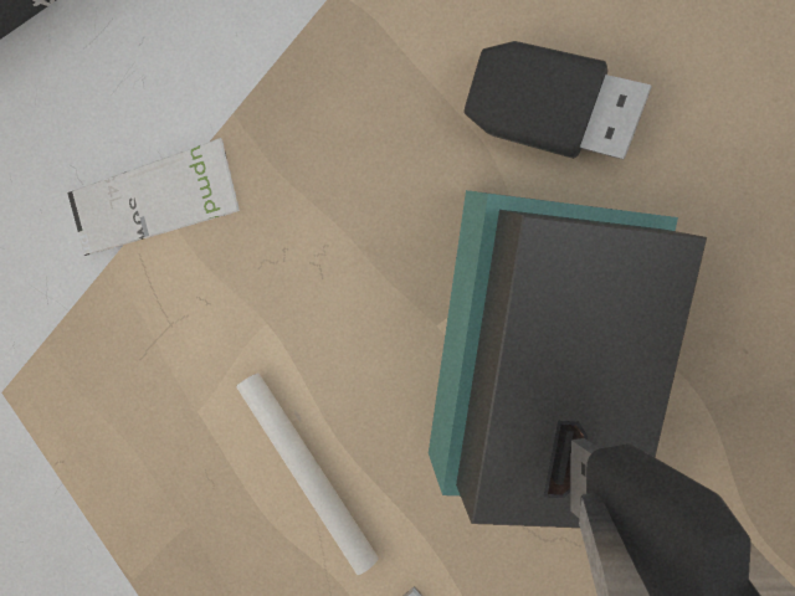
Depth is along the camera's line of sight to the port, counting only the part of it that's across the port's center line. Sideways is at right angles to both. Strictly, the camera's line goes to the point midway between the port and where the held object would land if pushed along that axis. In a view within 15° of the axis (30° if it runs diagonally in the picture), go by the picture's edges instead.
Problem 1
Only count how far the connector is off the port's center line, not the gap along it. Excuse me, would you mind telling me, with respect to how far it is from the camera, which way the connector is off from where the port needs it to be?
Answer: Too far from the camera
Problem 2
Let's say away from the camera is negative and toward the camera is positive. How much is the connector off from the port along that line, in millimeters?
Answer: -2 mm
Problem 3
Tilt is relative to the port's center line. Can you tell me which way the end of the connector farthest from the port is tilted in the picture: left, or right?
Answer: Right
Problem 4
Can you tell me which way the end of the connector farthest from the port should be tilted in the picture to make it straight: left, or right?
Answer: Left
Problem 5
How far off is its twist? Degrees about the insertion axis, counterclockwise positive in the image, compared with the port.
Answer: +9
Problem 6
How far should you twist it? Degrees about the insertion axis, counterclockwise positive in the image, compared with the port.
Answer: -9
